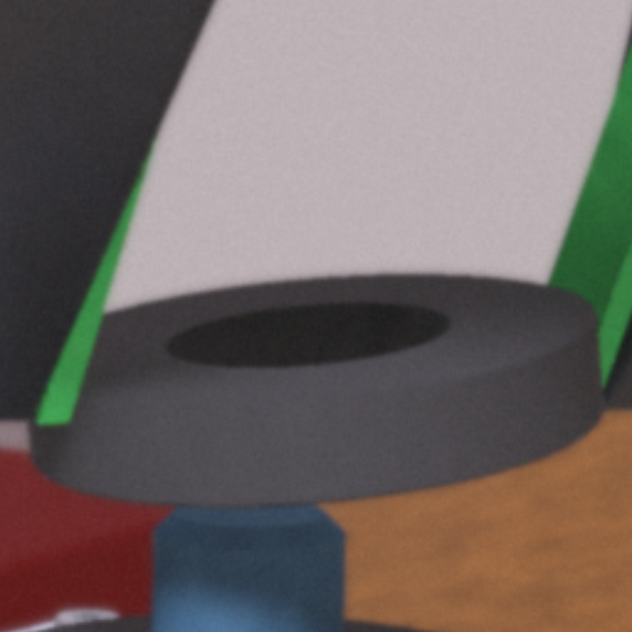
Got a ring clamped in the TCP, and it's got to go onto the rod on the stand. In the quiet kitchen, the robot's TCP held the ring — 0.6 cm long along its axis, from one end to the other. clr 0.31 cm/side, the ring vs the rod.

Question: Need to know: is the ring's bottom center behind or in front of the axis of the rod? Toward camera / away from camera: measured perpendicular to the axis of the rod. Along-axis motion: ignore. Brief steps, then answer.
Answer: Bottom at [317, 432], rod at [250, 512]
Gap along the axis ≈ 5.0 mm
Pushed straight on, it lands at [315, 508]
Its miss has a component of 5.0 px away from the viewer
Scale that way ≈ 2.96 px/mm
Offset = 5.0 / 2.96 = 1.7 mm
Answer: behind
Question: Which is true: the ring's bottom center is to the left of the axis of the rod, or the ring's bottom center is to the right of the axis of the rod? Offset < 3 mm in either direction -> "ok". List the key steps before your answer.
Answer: Bottom at [317, 432], rod at [250, 512]
Gap along the axis ≈ 5.0 mm
Pushed straight on, it lands at [315, 508]
Its miss has a component of 65.7 px to the right
Scale that way ≈ 15.48 px/mm
Offset = 65.7 / 15.48 = 4.2 mm
Answer: right
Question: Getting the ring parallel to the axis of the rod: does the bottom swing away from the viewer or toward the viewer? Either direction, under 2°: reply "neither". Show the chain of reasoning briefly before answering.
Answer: If it were straight, the ring would be seen about 80° from end-on
It's seen about 76° from end-on
Its back end leans 80 - 76 = 4° toward the viewer, so its bottom points away from the viewer
Answer: toward
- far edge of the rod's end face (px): [251, 497]
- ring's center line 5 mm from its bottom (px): [310, 356]
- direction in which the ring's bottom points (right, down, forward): [0.09, 0.99, 0.09]
